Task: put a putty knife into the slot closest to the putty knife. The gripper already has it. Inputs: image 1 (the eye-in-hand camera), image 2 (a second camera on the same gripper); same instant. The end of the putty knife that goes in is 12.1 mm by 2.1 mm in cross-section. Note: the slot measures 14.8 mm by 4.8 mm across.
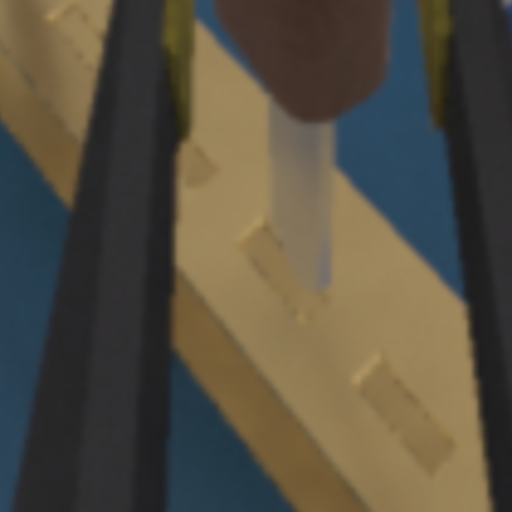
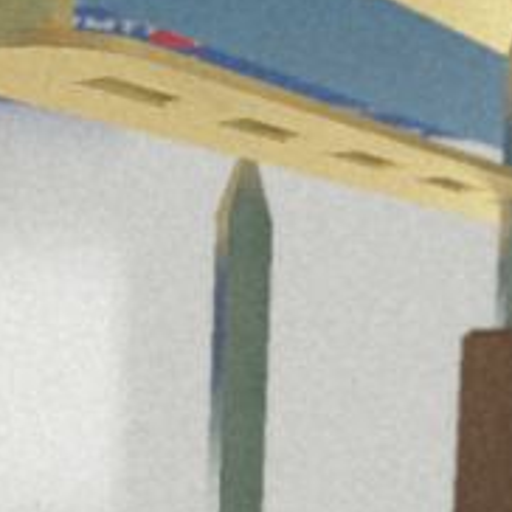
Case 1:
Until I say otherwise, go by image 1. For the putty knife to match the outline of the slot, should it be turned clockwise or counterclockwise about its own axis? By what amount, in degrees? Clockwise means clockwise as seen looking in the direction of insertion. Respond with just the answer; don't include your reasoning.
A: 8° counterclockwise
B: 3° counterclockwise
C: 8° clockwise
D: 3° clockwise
A
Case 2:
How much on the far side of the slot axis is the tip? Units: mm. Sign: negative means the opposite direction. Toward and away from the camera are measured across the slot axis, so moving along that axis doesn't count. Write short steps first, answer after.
Image 1: tip at (301, 277), slot at (282, 267)
Image 2: tip at (247, 160), slot at (266, 131)
Let g be the gap along the axis, d the offset away from image 1's camera, and s the offset to the right in image 1
s ≈ 2.7 mm
In image 1 it looks -1.4 mm out along the axis: 0.42 g + 0.91 d - 0.01 s = -1.4
In image 2 it looks 3.9 mm out along the axis: 0.98 g + 0.2 d - 0.01 s = 3.9
Solving: g = 4.8 mm, d = -3.7 mm
Final answer: -3.7
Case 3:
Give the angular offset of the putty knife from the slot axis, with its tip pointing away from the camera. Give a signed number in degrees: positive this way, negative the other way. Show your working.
Tip at (301, 277)
50 mm back along its center line: (299, 84)
If it were straight, that would be at (299, 84)
The difference has a component of 0.0 px away from the camera
At about 7.48 px/mm, that's 0.0 / 7.48 = 0.0 mm
Its tail end leans asin(0.0 / 50) = 0° that way
Final answer: 0
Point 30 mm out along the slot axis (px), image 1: (280, 162)
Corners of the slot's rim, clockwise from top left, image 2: (219, 123), (247, 119), (311, 138), (285, 141)
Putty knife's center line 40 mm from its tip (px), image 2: (237, 449)
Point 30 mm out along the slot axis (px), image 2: (259, 345)
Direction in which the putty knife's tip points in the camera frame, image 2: [0.03, -1.00, -0.07]
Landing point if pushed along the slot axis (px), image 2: (248, 124)
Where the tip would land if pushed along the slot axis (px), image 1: (301, 293)
